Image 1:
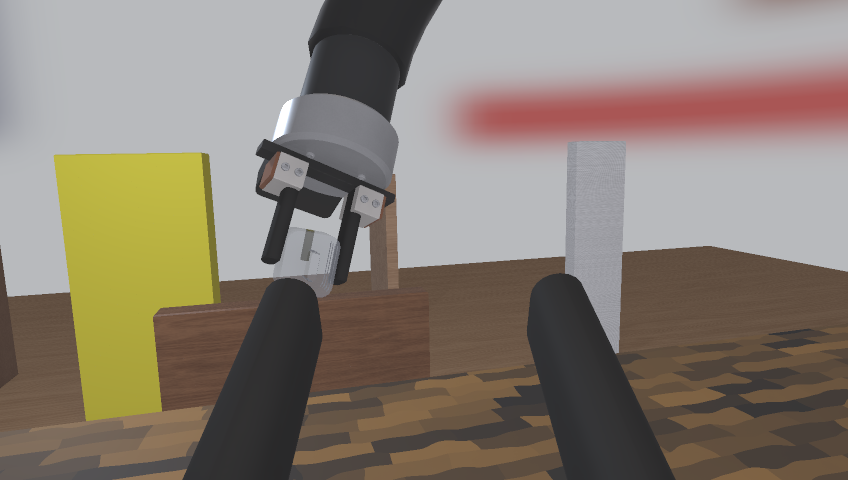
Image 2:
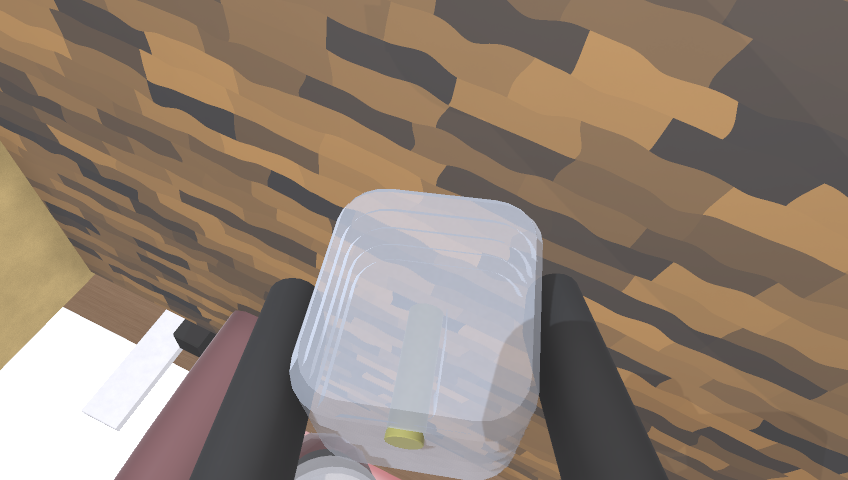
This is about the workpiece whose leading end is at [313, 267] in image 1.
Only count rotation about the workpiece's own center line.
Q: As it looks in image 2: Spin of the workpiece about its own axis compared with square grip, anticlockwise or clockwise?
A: Clockwise
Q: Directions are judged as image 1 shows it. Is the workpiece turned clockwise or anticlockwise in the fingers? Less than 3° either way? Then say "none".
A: Anticlockwise
